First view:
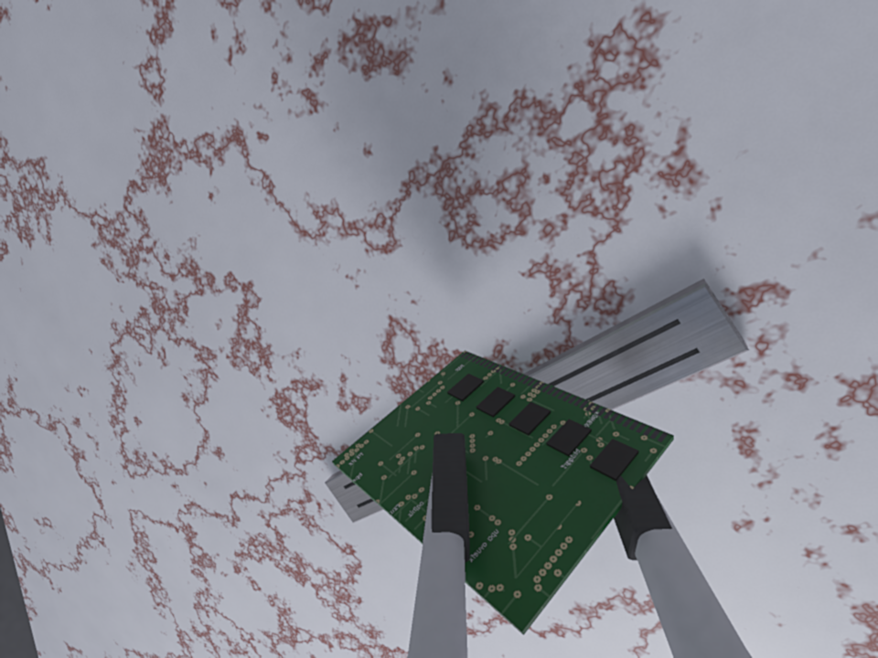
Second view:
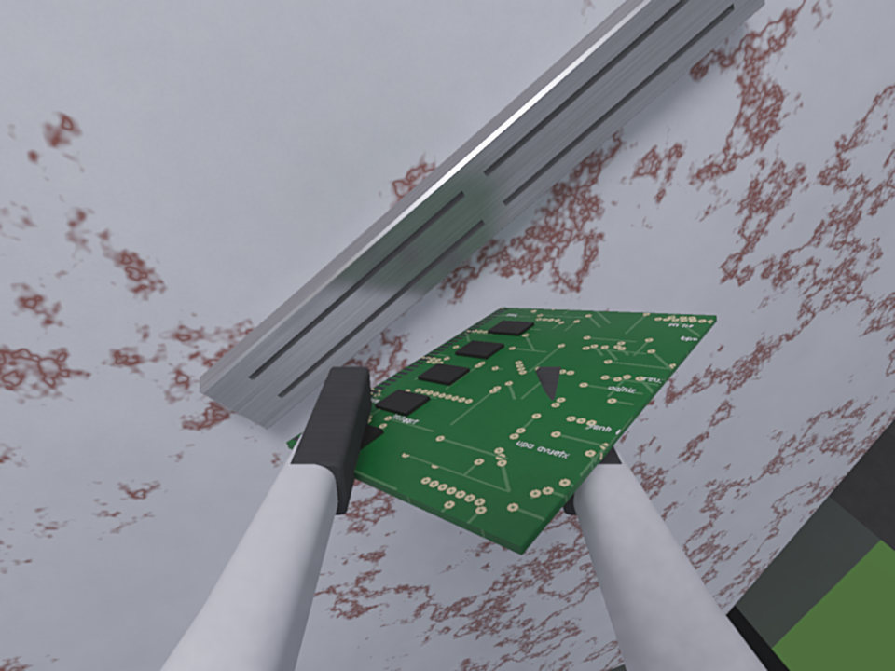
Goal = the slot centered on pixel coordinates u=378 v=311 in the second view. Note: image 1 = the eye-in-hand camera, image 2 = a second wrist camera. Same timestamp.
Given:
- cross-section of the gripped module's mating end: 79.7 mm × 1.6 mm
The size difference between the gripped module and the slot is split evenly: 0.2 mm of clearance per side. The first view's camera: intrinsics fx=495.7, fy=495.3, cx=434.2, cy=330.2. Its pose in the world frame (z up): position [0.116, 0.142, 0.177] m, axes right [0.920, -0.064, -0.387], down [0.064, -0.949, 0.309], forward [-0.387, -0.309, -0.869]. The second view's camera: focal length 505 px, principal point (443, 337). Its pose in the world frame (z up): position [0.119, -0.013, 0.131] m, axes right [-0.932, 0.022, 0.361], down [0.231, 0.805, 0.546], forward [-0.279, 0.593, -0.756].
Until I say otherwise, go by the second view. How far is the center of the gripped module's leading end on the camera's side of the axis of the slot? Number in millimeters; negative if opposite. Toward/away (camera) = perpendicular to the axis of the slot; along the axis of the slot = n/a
-5.6
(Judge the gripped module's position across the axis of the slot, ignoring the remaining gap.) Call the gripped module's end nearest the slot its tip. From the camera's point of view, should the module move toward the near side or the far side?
Toward the near side.
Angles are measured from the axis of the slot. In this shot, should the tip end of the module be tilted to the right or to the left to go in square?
It should be tilted to the right.
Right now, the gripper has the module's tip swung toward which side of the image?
Left
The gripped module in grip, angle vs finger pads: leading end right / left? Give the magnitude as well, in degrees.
left, 45°
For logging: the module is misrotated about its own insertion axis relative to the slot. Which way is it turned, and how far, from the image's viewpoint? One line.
clockwise 32 degrees
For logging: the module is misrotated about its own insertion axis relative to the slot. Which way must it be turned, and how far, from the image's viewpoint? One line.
counterclockwise 32 degrees
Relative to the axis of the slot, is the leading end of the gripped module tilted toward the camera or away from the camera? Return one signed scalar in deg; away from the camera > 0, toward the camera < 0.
13
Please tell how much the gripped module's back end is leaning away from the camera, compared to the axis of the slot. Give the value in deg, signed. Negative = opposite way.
-13
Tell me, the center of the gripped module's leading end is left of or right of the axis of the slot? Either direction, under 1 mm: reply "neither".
right
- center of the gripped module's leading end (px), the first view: (551, 386)
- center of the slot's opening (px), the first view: (571, 375)
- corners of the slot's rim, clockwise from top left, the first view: (486, 414), (673, 320), (676, 325), (488, 418)
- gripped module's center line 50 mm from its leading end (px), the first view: (441, 495)
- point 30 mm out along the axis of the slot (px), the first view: (556, 412)
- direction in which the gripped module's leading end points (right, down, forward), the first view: [0.71, -0.55, 0.44]
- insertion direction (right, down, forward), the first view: [0.39, -0.31, 0.87]
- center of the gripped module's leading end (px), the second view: (413, 364)
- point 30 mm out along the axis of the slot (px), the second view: (410, 372)
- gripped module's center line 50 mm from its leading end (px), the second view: (580, 392)
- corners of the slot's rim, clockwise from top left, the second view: (280, 392), (477, 222), (481, 227), (285, 395)
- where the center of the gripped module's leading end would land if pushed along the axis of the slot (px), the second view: (390, 322)
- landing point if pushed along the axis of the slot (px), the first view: (562, 361)
